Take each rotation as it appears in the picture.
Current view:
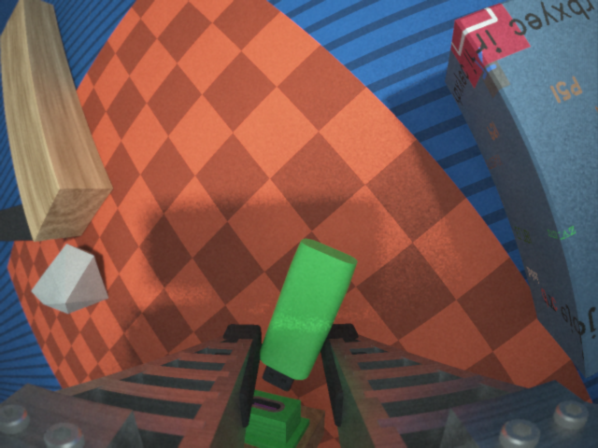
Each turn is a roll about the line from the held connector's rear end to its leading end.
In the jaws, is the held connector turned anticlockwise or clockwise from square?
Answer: clockwise
